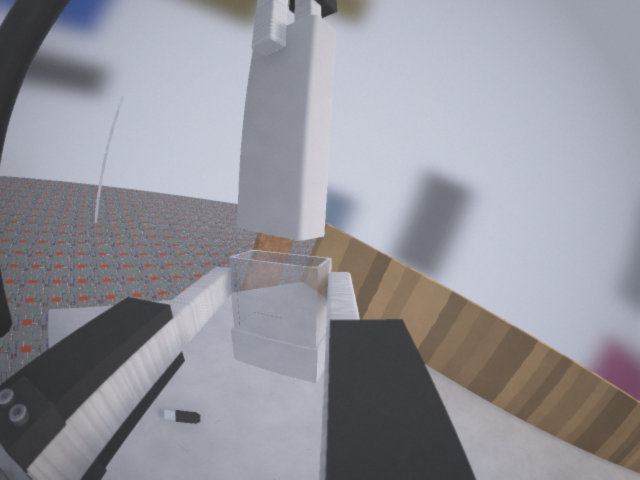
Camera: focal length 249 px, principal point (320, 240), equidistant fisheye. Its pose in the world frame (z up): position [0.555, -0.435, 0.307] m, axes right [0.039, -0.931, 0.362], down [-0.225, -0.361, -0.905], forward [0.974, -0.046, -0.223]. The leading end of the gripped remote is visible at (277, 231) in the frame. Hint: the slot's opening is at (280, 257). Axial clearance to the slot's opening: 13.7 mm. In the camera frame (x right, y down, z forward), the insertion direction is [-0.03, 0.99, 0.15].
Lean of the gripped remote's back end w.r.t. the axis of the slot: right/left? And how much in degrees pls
right, 1.1°
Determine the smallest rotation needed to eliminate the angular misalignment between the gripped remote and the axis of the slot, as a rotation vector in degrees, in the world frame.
[-2, 2, -1]
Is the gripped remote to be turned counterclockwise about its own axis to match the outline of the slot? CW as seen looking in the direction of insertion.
yes
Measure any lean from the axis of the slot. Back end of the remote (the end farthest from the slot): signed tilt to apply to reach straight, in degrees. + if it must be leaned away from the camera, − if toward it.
2.7°
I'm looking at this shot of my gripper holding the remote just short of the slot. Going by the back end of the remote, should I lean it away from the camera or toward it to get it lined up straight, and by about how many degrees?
Away from the camera, 2.7°
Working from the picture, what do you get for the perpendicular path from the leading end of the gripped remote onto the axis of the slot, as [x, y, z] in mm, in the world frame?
[2.9, -0.7, 0.0]
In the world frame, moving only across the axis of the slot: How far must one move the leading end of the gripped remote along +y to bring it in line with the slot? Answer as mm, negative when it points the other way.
-0.7
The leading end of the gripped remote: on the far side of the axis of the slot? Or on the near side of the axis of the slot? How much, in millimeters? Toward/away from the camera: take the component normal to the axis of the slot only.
Unclear from this view: somewhere between 4.0 mm to the near side and 6.0 mm to the far side. I'd look again from closer, or from another side.
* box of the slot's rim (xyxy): [232, 250, 328, 267]
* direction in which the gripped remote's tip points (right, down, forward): [-0.06, 0.98, 0.19]
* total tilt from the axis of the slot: 2.9°
